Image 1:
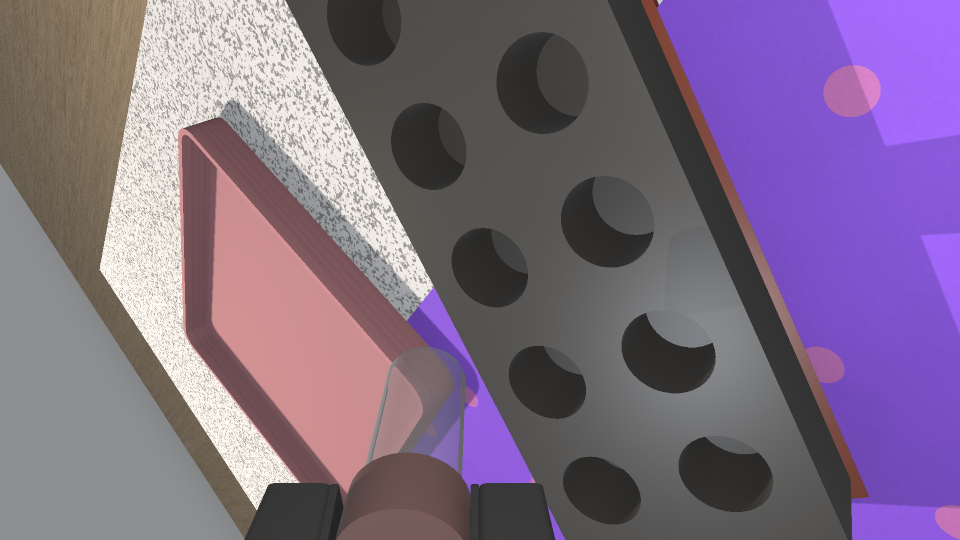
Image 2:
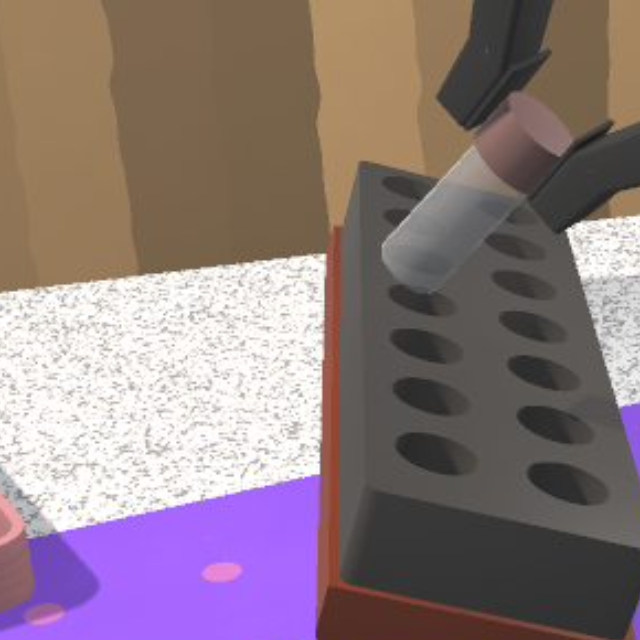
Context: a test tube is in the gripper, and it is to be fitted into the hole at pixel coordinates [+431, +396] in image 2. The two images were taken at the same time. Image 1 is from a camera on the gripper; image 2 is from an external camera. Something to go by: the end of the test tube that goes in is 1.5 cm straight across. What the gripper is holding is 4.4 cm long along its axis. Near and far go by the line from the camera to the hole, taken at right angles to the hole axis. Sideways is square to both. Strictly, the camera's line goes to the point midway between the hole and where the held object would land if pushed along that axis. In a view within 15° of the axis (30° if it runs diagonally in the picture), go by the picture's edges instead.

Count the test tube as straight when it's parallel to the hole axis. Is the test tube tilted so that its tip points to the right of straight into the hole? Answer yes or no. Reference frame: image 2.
no

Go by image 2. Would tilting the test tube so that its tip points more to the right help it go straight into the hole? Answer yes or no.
yes

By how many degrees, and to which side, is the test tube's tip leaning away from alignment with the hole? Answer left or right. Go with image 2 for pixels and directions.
25 degrees, left

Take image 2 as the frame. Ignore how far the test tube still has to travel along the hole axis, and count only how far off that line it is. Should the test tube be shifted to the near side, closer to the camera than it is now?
Yes

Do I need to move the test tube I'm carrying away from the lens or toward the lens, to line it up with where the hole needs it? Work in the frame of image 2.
I need to move it toward the lens.

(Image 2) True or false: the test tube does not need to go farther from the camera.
True

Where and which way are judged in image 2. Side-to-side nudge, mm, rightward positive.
12.5 mm

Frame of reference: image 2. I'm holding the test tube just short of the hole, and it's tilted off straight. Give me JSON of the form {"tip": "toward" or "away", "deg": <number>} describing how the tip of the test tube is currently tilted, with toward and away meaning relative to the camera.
{"tip": "away", "deg": 10}

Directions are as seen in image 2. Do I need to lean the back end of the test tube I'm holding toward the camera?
No.

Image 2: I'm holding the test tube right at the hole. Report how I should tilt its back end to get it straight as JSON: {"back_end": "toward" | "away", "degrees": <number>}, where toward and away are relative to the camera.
{"back_end": "away", "degrees": 10}
